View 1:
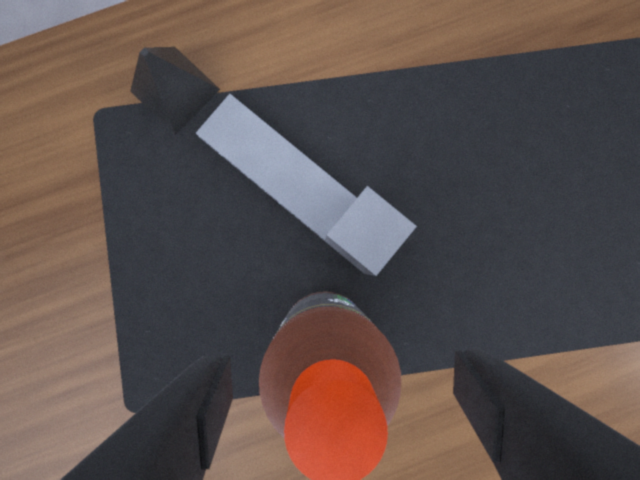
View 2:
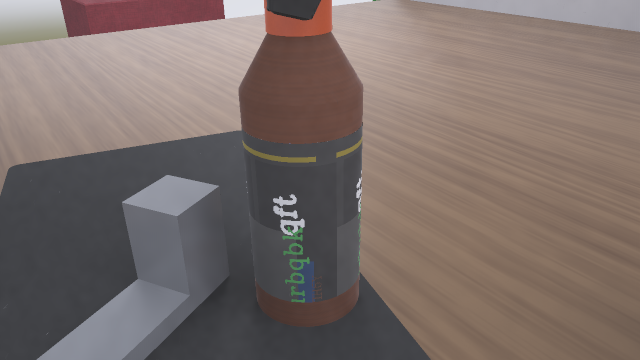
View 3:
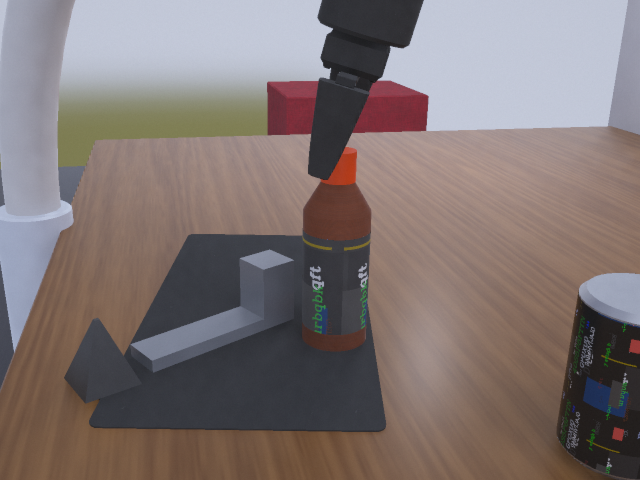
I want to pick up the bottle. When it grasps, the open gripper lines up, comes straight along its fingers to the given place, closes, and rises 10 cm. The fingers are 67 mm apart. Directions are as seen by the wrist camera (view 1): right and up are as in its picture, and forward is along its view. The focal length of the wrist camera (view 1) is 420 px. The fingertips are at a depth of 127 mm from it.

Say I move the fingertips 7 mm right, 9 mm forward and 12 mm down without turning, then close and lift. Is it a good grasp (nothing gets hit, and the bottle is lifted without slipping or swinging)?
Yes

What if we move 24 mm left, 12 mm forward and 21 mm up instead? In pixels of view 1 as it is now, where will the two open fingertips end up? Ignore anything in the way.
(168, 300) and (370, 295)

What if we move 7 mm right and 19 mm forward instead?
(263, 360) and (456, 355)

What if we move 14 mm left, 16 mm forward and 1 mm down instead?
(199, 363) and (396, 359)

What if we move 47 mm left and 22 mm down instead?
(75, 450) and (297, 445)
